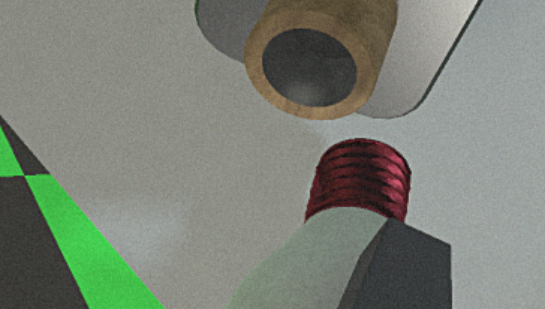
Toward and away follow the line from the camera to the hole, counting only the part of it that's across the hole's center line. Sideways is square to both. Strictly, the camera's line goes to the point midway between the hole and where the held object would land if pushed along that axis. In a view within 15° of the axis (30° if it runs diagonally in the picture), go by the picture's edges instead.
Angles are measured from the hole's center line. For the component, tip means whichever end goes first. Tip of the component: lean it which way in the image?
Right
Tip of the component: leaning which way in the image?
Left
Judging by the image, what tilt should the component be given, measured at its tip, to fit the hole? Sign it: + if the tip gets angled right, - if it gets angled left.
5°
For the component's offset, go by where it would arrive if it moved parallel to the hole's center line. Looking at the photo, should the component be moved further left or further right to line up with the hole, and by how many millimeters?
Further left, 11.2 mm
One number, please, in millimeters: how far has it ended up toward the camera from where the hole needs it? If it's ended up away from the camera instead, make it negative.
-2.5 mm
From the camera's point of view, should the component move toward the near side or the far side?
Toward the near side.
